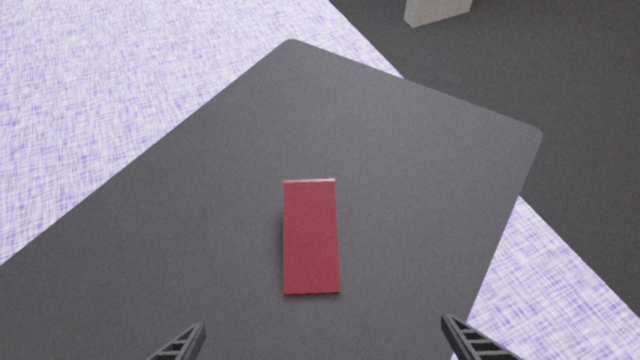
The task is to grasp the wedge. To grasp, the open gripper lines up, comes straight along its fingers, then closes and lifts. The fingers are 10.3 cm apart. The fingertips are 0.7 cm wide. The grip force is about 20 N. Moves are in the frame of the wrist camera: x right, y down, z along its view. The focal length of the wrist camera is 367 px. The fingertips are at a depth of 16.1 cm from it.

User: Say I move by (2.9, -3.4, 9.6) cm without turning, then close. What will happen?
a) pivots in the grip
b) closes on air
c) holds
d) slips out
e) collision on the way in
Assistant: e

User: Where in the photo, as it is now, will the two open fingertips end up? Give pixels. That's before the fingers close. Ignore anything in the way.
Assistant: (290, 224) and (437, 219)

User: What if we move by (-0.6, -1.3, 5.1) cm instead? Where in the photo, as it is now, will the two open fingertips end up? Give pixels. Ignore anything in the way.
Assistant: (222, 271) and (400, 264)

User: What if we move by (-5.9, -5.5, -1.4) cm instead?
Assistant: (47, 206) and (305, 196)
